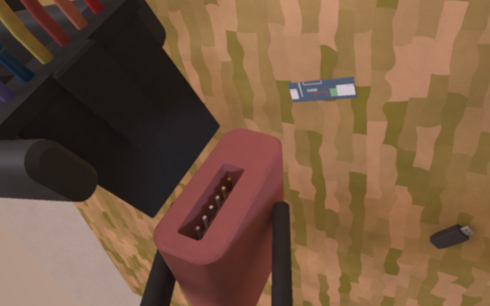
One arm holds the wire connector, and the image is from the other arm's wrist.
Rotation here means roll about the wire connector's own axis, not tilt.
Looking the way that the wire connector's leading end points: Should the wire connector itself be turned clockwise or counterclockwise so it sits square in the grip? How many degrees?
counterclockwise, 21.8°
